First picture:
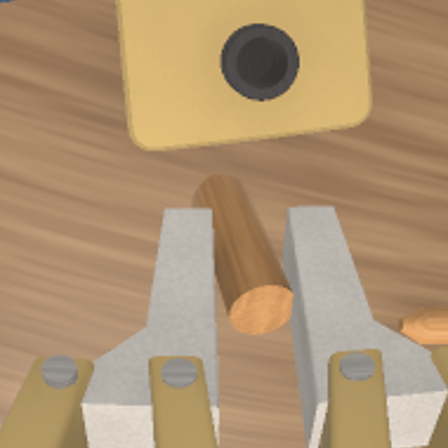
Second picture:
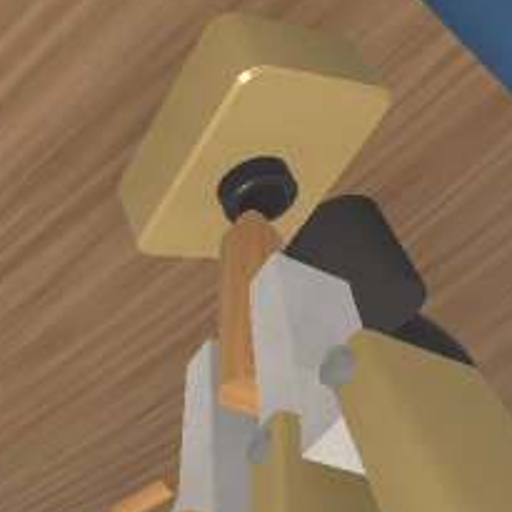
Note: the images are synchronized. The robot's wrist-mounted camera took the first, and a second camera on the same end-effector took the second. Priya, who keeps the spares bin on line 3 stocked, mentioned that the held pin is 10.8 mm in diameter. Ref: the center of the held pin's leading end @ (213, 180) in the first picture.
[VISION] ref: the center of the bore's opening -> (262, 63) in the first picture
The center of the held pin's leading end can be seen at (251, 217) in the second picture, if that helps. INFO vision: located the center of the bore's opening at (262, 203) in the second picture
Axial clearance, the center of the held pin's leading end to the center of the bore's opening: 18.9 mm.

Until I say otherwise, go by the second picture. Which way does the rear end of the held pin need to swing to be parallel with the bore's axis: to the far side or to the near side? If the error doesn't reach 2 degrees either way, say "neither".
far side
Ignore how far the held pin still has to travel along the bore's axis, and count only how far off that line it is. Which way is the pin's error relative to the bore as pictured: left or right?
Left
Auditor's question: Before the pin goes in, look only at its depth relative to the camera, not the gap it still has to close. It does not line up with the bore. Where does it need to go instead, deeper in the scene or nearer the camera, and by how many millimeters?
Deeper in the scene, 24.7 mm
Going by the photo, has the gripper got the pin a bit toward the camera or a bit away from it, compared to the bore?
A bit toward the camera, 24.7 mm.
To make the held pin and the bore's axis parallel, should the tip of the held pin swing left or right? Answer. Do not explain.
left
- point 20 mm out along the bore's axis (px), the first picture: (282, 72)
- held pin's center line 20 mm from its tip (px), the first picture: (237, 243)
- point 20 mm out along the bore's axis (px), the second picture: (298, 275)
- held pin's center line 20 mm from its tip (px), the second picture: (252, 305)
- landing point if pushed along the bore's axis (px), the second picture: (216, 143)
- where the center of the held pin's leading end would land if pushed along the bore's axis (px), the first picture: (202, 159)
